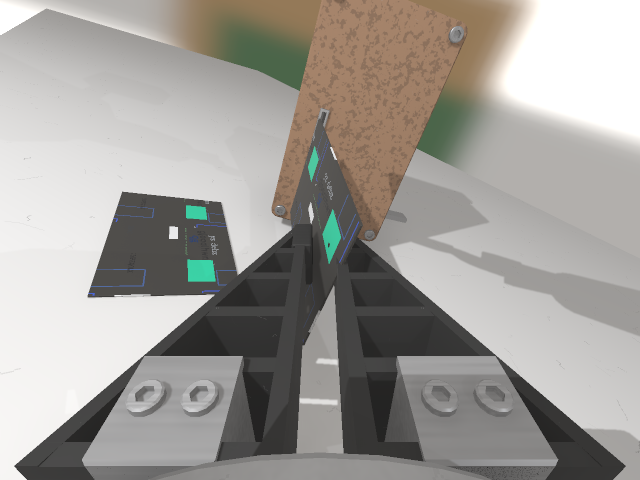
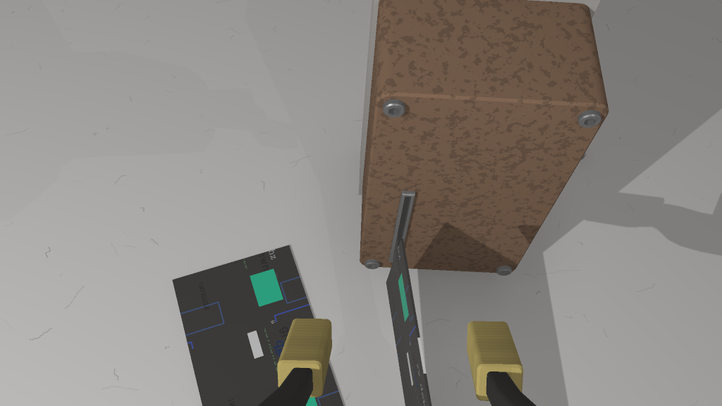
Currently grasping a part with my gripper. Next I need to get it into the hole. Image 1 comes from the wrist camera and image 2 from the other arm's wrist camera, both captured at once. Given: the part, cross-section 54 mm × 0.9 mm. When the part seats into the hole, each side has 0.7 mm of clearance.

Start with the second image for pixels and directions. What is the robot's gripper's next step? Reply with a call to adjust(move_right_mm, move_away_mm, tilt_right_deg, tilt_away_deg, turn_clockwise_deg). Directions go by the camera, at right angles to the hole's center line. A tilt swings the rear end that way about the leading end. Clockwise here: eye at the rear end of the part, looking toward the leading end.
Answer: adjust(2.7, -0.3, -9, -8, -1)

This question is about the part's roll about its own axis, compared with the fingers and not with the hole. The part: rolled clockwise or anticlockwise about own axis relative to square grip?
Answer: clockwise
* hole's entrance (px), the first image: (309, 163)
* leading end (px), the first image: (303, 169)
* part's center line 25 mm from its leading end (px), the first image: (308, 193)
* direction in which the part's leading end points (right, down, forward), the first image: [-0.13, -0.62, 0.77]
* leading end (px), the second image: (393, 262)
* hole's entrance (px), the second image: (400, 231)
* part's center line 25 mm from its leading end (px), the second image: (404, 326)
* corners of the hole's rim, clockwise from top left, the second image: (404, 196), (411, 196), (397, 261), (391, 261)
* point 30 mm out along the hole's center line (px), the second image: (400, 303)
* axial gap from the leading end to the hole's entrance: 13 mm
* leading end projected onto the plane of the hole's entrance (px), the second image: (394, 232)
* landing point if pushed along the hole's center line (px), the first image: (305, 162)

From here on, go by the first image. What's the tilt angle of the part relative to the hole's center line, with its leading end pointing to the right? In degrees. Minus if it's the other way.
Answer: -9.2

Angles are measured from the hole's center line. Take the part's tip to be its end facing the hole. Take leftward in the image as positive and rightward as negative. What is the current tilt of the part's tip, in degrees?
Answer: 9.2°
